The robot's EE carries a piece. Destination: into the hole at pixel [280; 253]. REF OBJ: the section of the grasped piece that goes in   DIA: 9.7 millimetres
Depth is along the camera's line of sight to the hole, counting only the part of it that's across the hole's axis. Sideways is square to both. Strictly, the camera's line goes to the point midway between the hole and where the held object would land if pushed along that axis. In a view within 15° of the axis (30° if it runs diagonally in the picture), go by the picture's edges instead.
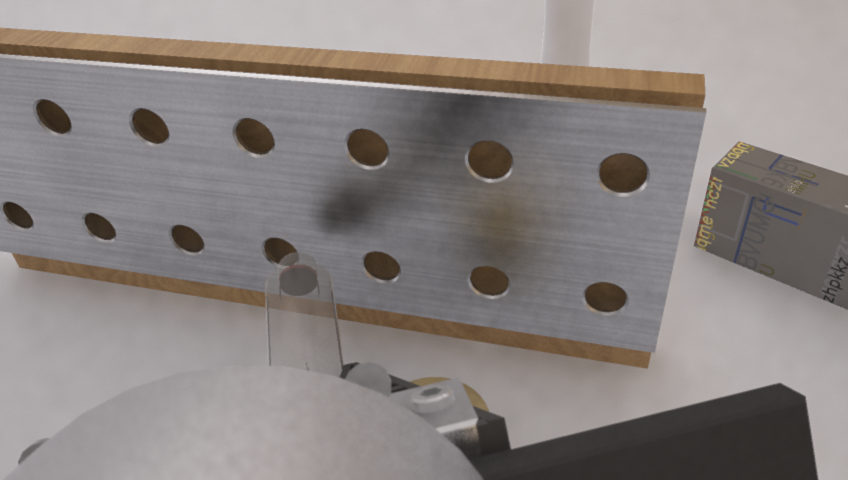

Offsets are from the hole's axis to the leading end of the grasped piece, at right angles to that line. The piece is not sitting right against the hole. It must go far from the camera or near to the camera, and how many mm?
Far from the camera, by 10.5 mm.
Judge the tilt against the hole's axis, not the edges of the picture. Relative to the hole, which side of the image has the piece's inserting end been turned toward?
Left
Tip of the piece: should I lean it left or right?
Right.
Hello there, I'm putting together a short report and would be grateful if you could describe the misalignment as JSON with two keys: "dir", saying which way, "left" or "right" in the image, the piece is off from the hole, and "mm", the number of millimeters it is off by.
{"dir": "right", "mm": 5.5}
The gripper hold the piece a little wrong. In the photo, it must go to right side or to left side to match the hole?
Left side
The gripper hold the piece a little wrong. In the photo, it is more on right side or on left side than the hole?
Right side
